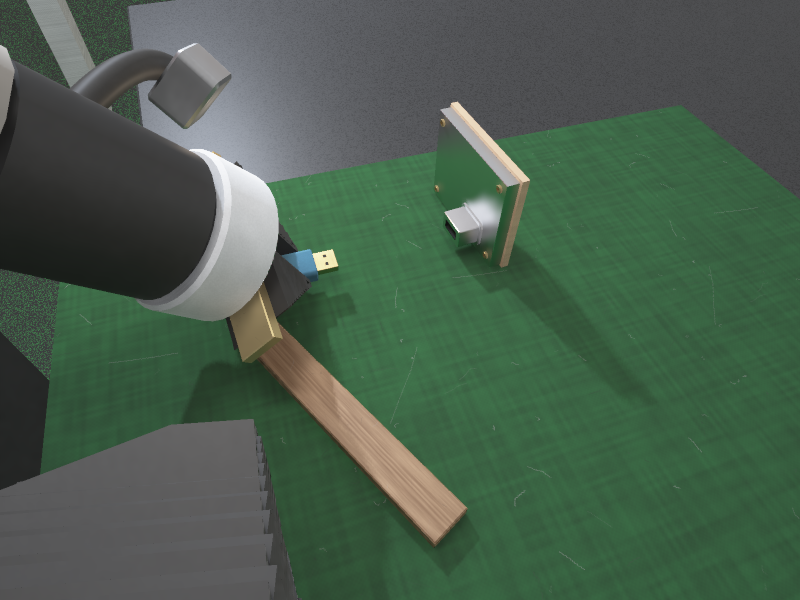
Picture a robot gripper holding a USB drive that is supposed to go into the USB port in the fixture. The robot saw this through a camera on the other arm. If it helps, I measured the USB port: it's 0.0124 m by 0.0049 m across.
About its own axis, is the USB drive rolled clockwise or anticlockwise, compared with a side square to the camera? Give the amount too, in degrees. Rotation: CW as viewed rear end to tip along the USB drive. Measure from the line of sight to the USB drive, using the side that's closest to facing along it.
anticlockwise, 34°
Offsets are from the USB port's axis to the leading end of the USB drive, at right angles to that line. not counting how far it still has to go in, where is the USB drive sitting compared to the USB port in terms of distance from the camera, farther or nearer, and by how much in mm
farther, 2 mm
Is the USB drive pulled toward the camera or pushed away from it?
pushed
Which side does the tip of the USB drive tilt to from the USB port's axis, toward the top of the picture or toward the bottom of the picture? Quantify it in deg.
down, 3°
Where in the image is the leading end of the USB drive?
[335, 259]
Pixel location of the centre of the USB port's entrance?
[450, 229]
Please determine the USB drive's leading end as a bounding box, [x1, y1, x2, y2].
[332, 249, 338, 270]
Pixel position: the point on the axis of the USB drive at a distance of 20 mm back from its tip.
[300, 267]
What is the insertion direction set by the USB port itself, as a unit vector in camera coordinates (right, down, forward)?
[0.92, -0.30, 0.26]
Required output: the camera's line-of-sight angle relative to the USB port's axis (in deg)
67°
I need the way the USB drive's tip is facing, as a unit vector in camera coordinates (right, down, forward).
[0.95, -0.24, 0.22]
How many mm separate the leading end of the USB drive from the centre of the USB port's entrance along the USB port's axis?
70 mm
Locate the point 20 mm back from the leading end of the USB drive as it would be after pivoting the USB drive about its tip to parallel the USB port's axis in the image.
[301, 269]
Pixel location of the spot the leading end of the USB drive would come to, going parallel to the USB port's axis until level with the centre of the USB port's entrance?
[448, 227]
